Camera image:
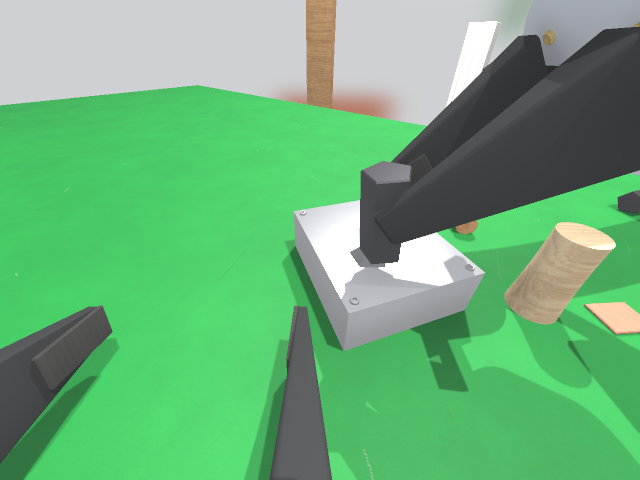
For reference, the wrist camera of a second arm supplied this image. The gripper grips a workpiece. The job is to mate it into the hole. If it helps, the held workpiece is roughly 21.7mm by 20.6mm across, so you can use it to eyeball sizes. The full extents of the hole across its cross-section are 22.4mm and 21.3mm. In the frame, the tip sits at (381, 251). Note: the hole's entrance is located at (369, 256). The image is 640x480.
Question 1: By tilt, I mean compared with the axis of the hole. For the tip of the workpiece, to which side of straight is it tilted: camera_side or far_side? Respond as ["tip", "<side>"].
["tip", "far_side"]
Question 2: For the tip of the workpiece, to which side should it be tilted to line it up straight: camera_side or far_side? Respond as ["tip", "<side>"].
["tip", "camera_side"]
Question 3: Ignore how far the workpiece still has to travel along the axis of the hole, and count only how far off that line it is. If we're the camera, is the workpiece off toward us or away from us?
toward us
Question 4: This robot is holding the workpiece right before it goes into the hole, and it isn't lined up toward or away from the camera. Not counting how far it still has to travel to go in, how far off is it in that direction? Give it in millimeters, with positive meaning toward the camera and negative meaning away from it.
+9 mm
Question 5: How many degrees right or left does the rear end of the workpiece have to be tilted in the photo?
5° right.
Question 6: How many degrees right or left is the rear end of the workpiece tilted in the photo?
5° left.
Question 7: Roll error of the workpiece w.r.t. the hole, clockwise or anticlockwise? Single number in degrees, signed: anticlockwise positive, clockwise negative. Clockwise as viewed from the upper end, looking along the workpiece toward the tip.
-1
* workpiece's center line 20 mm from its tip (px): (383, 220)
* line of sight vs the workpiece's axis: 48°
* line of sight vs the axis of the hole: 50°
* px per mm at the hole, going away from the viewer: 1.1
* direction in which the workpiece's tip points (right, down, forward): [0.08, 0.77, 0.63]
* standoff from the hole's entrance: 11 mm
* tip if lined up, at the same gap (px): (372, 240)
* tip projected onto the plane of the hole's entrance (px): (377, 267)
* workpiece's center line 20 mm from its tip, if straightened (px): (387, 219)
